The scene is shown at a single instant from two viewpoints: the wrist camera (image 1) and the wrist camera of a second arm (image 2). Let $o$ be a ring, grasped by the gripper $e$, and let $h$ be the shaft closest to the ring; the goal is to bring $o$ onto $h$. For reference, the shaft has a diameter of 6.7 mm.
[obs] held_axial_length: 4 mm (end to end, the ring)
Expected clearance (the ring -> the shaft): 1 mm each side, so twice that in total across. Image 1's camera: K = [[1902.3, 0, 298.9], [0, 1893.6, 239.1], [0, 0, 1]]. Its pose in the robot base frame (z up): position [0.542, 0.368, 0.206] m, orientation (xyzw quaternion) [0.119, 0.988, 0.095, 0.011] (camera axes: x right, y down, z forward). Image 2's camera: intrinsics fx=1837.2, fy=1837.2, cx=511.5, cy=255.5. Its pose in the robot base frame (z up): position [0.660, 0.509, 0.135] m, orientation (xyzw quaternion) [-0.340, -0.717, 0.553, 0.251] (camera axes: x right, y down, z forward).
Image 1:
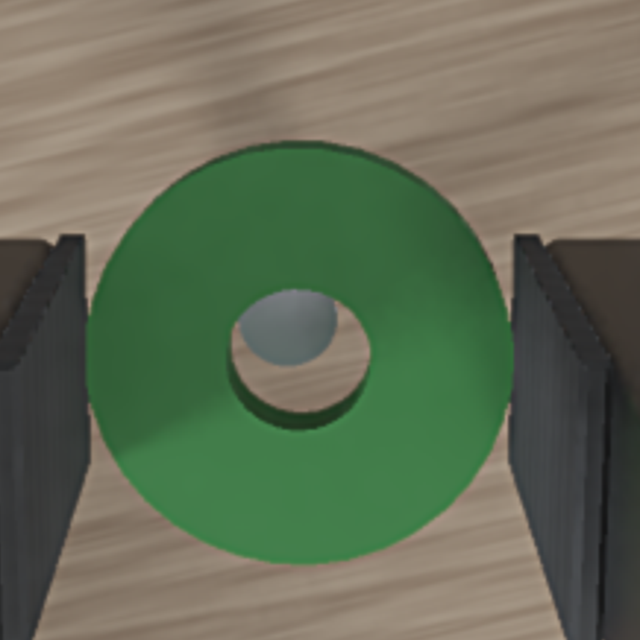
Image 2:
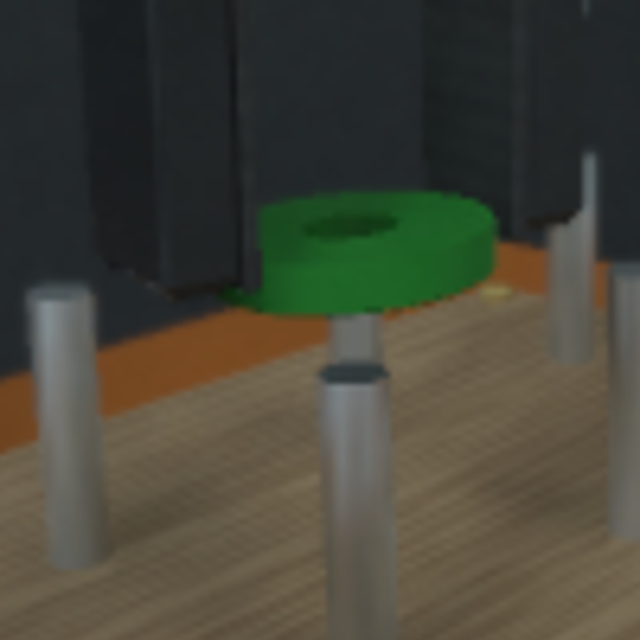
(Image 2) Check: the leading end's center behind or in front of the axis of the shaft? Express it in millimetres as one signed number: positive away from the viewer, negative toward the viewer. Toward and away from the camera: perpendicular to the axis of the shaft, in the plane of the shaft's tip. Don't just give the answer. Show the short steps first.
Image 2: leading end at (354, 274), shaft at (352, 373)
Image 1: leading end at (301, 344), shaft at (288, 318)
Let g be the gap along the axis, d the offset away from image 2's camera, and s the offset to the right in image 2
s ≈ 0.5 mm
In image 2 it looks 8.8 mm out along the axis: 0.95 g + 0.32 d = 8.8
In image 1 it looks 1.6 mm out along the axis: 0.23 g - 0.85 d + 0.48 s = 1.6
Solving: g = 9.0 mm, d = 0.8 mm
Answer: 0.8
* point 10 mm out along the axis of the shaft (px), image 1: (287, 356)
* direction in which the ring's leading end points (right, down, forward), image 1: [0.04, -0.17, 0.98]
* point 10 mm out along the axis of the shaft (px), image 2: (348, 266)
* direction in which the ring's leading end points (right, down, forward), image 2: [0.06, 0.96, 0.27]
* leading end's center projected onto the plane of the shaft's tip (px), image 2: (357, 369)
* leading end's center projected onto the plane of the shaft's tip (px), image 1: (301, 311)
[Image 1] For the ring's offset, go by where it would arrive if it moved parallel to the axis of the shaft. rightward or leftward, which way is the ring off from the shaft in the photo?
rightward
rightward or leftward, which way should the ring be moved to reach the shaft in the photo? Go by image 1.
leftward
